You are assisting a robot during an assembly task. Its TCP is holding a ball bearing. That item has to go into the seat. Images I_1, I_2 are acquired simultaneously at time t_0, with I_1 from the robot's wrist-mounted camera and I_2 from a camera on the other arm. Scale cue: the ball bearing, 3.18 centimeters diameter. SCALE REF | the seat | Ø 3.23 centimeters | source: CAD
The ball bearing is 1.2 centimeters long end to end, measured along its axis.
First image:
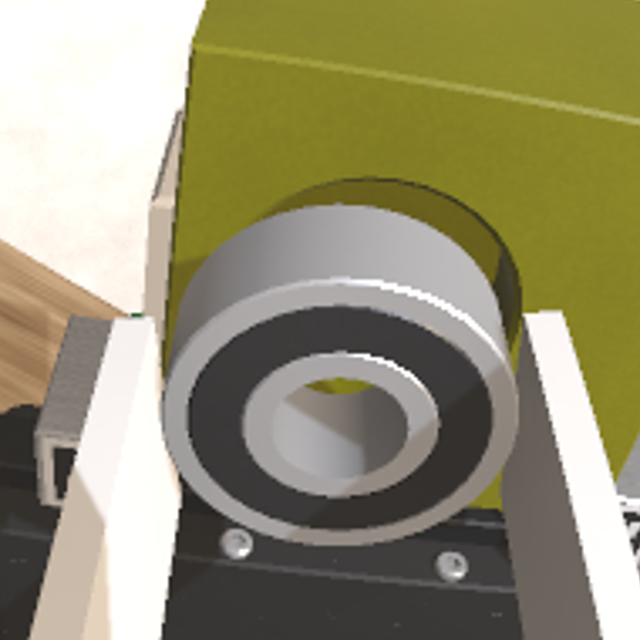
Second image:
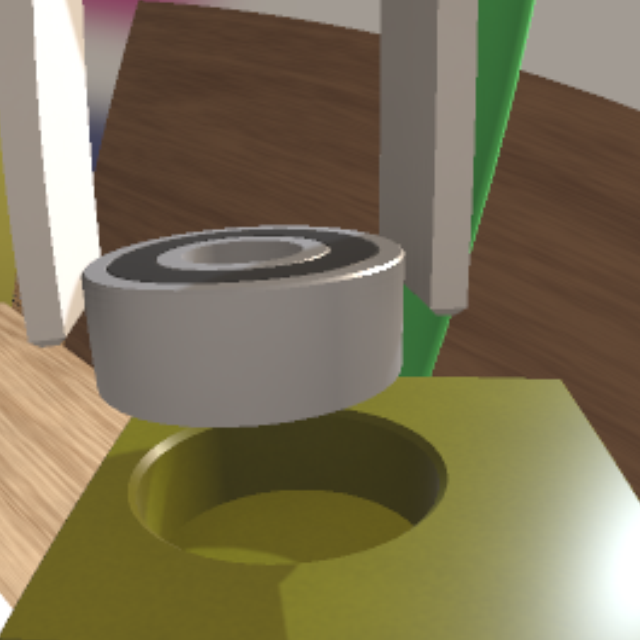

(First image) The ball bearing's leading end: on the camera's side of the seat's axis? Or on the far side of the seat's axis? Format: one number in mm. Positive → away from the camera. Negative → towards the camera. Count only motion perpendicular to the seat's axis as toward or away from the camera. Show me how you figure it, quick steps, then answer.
The first image: leading end at [338, 347], seat at [367, 316]
The second image: leading end at [248, 362], seat at [286, 469]
Let g be the gap along the axis, d the offset away from the first image's camera, and s the offset to the right in the first image
s ≈ -3.0 mm
In the first image it looks 2.9 mm out along the axis: 0.59 g + 0.81 d + 0.02 s = 2.9
In the second image it looks 11.4 mm out along the axis: 0.88 g - 0.47 d + 0.04 s = 11.4
Solving: g = 10.8 mm, d = -4.2 mm
Answer: -4.2
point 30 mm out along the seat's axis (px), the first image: [377, 524]
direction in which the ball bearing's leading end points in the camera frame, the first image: [0.01, -0.60, 0.80]
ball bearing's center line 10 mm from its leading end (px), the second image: [243, 269]
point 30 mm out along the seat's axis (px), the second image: [274, 179]
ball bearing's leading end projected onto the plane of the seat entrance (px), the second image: [255, 454]
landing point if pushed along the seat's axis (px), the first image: [338, 284]
